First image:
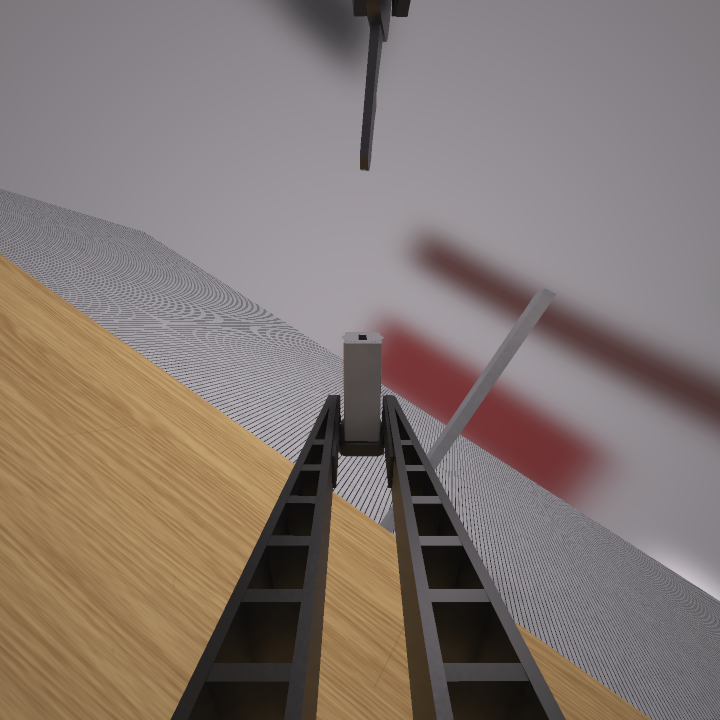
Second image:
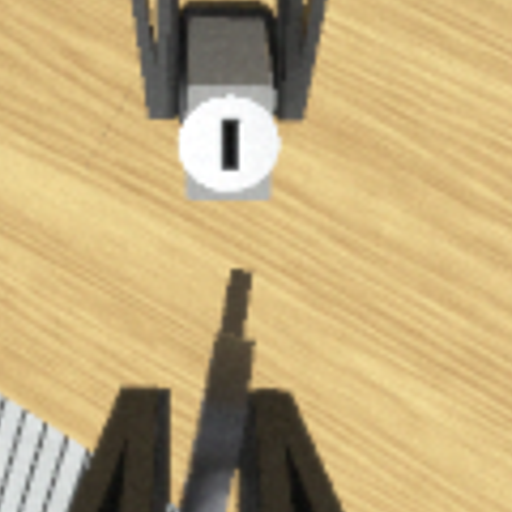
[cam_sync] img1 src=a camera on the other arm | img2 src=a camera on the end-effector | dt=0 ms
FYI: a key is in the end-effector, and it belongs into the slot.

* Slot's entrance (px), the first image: (362, 337)
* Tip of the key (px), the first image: (364, 170)
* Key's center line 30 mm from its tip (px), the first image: (377, 29)
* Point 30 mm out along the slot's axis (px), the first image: (363, 233)
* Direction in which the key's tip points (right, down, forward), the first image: [-0.09, 0.93, 0.35]
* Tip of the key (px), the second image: (237, 289)
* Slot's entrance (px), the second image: (229, 144)
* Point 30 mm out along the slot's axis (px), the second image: (234, 238)
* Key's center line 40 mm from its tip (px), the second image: (207, 479)
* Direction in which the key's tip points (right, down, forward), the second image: [0.07, -0.34, 0.94]
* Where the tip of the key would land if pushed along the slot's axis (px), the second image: (229, 133)
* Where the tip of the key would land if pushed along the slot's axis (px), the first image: (362, 338)

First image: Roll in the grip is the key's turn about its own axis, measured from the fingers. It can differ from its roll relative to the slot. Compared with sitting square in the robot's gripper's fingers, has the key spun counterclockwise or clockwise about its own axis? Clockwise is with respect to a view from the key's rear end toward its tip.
Clockwise

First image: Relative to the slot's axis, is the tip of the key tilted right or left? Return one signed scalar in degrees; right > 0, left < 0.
-5

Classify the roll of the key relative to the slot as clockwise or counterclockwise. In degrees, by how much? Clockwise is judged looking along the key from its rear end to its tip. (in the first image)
Clockwise, 10 degrees

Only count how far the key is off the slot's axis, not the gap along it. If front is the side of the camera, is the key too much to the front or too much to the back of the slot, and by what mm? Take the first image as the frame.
Too much to the front, 1.4 mm.

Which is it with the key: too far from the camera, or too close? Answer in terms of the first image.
Too close to the camera, 1.4 mm.

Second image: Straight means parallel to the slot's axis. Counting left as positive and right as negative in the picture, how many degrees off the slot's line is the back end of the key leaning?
4°

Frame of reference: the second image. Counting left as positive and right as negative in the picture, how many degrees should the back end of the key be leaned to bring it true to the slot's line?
-4°
